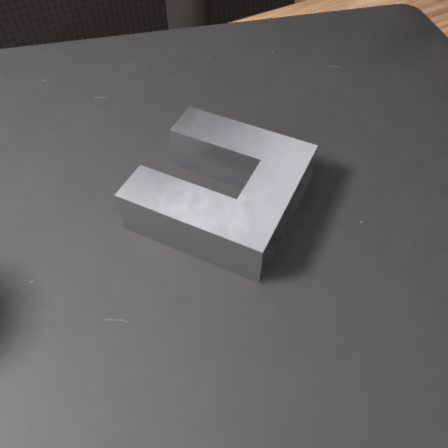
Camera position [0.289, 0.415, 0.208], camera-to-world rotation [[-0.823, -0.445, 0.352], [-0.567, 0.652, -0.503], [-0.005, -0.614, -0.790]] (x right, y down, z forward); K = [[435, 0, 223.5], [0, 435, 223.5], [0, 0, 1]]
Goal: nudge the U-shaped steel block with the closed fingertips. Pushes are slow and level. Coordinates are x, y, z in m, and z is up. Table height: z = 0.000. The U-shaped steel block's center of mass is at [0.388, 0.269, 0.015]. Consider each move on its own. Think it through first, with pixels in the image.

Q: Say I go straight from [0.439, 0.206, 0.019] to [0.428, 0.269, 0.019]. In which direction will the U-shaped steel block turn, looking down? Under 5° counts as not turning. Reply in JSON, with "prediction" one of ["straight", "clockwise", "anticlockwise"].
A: Center of mass: [228, 189]
Path: [219, 101] to [174, 159]
Looking along the push, its line passes 0.040 m right of the center of mass.
Pushing on the right turns it counterclockwise.
Answer: {"prediction": "anticlockwise"}

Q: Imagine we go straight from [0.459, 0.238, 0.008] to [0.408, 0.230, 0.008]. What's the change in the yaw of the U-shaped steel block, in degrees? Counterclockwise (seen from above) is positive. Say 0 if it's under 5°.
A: Center of mass: [228, 189]
Path: [169, 127] to [235, 149]
Looking along the push, its line passes 0.041 m left of the center of mass.
Pushing on the left turns it clockwise.
Answer: -24

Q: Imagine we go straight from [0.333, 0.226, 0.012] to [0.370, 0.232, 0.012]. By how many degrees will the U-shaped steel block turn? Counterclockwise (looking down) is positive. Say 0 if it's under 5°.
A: Center of mass: [228, 189]
Path: [342, 188] to [284, 169]
Looking along the push, its line passes 0.033 m right of the center of mass.
Pushing on the right turns it counterclockwise.
Answer: 21

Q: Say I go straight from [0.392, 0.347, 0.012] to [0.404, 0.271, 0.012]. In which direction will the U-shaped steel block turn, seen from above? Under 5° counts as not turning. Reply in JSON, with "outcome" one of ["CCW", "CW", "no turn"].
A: Center of mass: [228, 189]
Path: [136, 282] to [204, 184]
Looking along the push, its line passes 0.016 m left of the center of mass.
Pushing on the left turns it clockwise.
Answer: {"outcome": "CW"}
